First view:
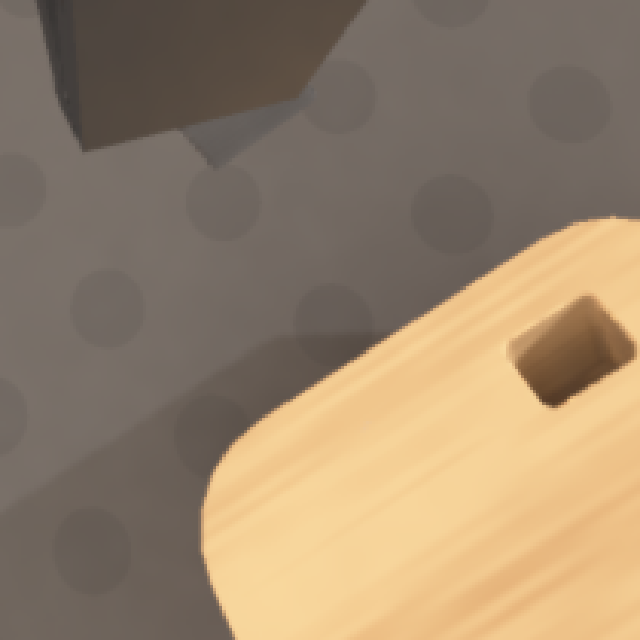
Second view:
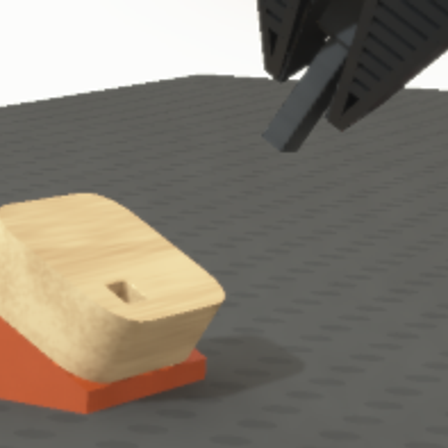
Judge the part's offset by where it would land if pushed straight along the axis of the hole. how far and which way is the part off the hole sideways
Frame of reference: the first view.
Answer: 12.2 mm left
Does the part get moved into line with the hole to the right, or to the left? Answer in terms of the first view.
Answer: right
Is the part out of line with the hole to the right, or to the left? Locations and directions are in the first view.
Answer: left
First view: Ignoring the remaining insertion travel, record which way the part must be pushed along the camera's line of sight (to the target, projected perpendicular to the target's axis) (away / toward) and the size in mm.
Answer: Toward, 5.2 mm
